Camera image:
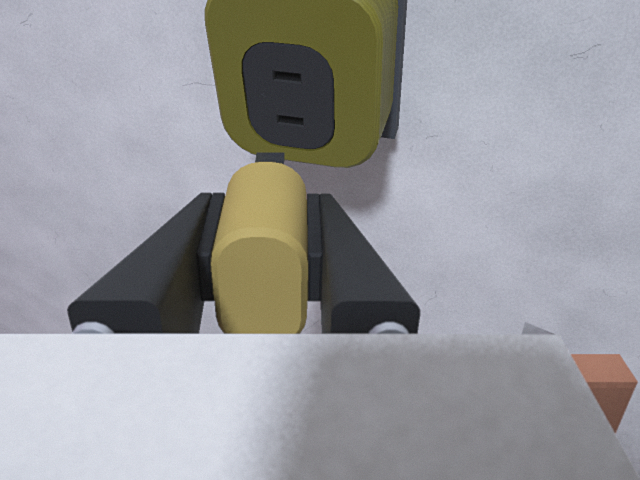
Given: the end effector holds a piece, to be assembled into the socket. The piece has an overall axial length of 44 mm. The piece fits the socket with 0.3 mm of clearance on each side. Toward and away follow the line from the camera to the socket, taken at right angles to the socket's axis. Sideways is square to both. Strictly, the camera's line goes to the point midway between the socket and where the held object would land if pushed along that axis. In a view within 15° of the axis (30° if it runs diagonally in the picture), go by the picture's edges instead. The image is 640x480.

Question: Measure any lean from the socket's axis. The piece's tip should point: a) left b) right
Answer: b
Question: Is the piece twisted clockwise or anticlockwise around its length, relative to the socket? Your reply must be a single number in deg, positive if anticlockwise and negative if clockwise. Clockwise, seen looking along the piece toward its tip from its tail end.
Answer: -2
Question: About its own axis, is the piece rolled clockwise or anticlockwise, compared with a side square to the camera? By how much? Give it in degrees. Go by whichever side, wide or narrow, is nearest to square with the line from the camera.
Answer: Anticlockwise, 6°
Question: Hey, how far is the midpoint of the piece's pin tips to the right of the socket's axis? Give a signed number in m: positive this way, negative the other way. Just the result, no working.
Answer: 0.0062
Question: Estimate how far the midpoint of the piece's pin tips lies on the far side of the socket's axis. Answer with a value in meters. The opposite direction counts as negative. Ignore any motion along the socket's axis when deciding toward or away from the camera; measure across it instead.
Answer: 0.0032
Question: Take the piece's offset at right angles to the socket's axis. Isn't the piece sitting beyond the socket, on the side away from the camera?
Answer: Yes
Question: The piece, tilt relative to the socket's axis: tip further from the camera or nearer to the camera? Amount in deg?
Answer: Further, 19°
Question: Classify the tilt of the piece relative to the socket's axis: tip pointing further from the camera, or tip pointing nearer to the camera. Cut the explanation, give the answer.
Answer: Further
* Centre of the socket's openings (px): (288, 99)
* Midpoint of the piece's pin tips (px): (271, 179)
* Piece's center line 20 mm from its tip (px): (267, 223)
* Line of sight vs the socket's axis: 35°
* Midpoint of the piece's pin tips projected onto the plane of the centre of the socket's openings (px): (303, 121)
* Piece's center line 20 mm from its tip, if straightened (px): (239, 236)
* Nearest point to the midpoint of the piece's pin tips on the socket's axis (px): (253, 156)
